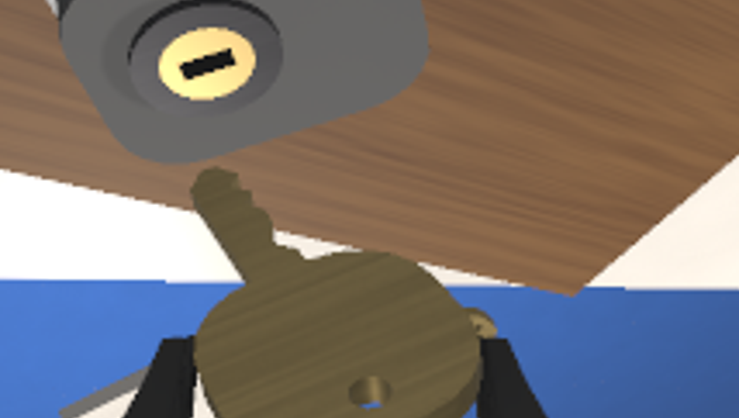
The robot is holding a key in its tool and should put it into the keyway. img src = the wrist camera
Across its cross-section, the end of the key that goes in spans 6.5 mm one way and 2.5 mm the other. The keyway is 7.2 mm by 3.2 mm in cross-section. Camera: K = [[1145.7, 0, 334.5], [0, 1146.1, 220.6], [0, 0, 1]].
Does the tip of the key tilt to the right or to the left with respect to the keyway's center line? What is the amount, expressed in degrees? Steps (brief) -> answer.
Tip at (209, 177)
30 mm back along its center line: (311, 321)
If it were straight, that would be at (249, 395)
The difference has a component of 73.8 px to the right
At about 9.81 px/mm, that's 73.8 / 9.81 = 7.5 mm
Its rear end leans asin(7.5 / 30) = 14° that way, so its tip points to the left
Final answer: Left, 14°
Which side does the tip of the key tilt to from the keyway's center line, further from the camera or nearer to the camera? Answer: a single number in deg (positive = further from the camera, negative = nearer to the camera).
+17
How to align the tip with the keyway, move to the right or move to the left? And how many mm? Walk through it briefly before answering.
Tip at (209, 177), keyway at (207, 64)
Gap along the axis ≈ 19.2 mm
Pushed straight in, it lands at (188, 65)
Its miss has a component of 19.2 px to the left
Scale that way ≈ 7.73 px/mm
Offset = 19.2 / 7.73 = 2.5 mm
Final answer: Right, 2.5 mm
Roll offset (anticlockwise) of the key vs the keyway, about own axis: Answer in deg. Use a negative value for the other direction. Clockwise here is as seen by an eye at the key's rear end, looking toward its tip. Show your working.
Across its tip, its midline runs from (201, 180) to (216, 175)
Matched to the keyway, that would run from (202, 181) to (216, 173)
So it's rolled about 12° clockwise
Final answer: -12
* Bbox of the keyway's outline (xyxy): [177, 47, 237, 80]
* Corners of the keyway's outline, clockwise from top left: (177, 64), (230, 47), (237, 64), (185, 80)
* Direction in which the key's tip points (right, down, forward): [-0.42, -0.51, 0.75]
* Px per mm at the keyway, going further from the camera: 5.5
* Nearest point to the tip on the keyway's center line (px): (229, 175)
